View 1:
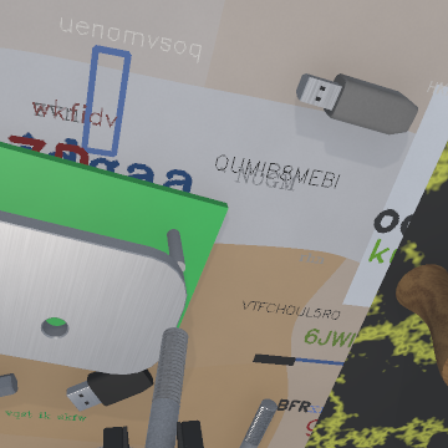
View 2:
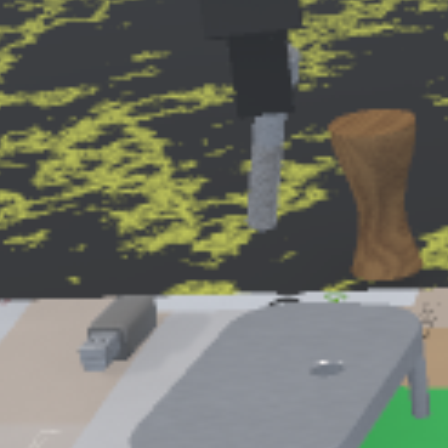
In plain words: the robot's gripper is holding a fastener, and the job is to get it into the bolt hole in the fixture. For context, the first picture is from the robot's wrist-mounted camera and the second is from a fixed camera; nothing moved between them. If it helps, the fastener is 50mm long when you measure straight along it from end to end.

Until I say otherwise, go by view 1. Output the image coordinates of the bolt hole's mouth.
x=54, y=328
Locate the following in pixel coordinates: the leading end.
x=175, y=335
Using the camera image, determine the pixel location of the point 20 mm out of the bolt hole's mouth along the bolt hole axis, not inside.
x=49, y=367
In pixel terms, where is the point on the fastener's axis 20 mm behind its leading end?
x=167, y=390
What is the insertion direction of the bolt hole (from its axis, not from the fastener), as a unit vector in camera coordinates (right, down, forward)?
[-0.10, -0.56, 0.82]
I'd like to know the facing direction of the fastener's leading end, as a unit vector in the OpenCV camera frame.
[0.09, -0.71, 0.69]
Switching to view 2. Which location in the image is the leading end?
x=261, y=223
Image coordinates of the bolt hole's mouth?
x=327, y=368
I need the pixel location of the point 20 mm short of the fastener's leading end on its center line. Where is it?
x=266, y=156
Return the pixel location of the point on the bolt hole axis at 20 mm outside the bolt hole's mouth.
x=318, y=293
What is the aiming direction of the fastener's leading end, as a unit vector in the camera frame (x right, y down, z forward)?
[-0.09, 0.84, 0.54]
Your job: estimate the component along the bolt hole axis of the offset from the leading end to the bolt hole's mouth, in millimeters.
25 mm
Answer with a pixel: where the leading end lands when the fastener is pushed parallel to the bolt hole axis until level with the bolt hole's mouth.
x=272, y=312
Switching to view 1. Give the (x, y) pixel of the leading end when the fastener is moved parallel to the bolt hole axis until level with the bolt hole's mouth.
x=169, y=287
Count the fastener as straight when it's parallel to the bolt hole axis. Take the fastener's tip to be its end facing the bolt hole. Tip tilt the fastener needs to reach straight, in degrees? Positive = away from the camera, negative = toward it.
+12°
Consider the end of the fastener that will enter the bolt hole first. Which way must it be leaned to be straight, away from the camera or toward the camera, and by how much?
Away from the camera, 12°
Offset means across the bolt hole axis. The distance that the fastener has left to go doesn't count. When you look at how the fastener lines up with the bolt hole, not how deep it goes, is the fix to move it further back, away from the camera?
Yes
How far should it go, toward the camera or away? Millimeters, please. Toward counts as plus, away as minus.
-18 mm
